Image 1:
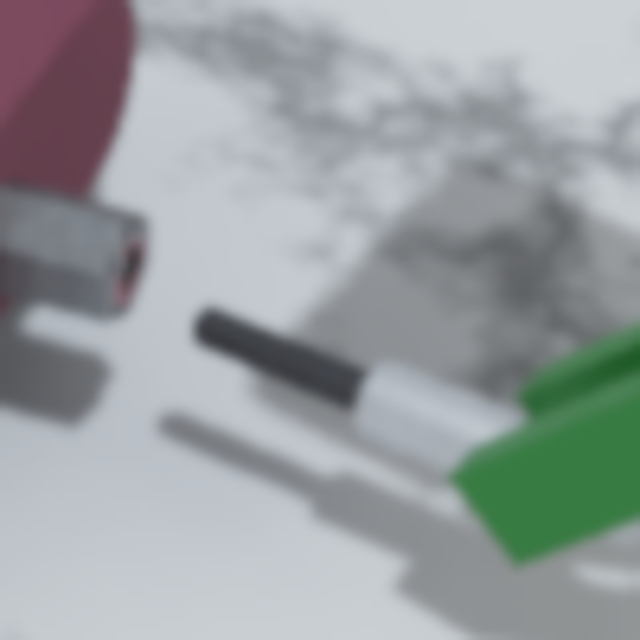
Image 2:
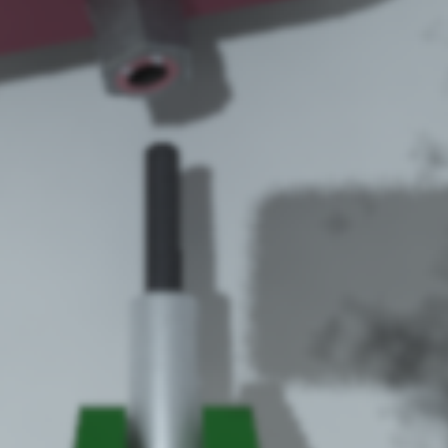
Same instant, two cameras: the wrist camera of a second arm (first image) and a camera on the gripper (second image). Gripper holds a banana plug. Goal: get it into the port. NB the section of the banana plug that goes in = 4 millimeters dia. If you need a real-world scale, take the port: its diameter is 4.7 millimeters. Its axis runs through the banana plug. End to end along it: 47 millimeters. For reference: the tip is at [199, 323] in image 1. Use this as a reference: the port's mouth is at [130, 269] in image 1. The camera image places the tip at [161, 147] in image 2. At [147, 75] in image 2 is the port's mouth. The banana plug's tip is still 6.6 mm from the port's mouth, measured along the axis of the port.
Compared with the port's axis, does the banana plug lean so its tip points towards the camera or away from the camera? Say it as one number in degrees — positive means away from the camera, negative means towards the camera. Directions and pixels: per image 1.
+7
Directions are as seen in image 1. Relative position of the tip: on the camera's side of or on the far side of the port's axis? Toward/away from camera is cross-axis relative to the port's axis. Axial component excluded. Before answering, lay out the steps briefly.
Image 1: tip at [199, 323], port at [130, 269]
Image 2: tip at [161, 147], port at [147, 75]
Let g be the gap along the axis, d the offset away from image 1's camera, and s the offset downward in image 1
s ≈ 3.0 mm
In image 1 it looks 7.2 mm out along the axis: 0.95 g + 0.3 d = 7.2
In image 2 it looks -0.1 mm across the axis (right is positive): 0.68 d - 0.73 s = -0.1
Solving: g = 6.6 mm, d = 3.1 mm
So: Far side
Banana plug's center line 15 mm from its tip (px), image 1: [344, 385]
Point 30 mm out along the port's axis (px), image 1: [451, 355]
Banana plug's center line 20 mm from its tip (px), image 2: [163, 321]
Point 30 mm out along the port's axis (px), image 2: [204, 338]
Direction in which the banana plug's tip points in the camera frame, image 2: [0.02, -0.95, 0.31]
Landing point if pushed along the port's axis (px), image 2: [150, 96]
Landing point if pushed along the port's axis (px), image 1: [131, 304]
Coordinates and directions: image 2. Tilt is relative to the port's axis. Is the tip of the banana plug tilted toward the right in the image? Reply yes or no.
yes
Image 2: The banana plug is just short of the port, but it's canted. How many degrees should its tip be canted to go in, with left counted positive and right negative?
+10°
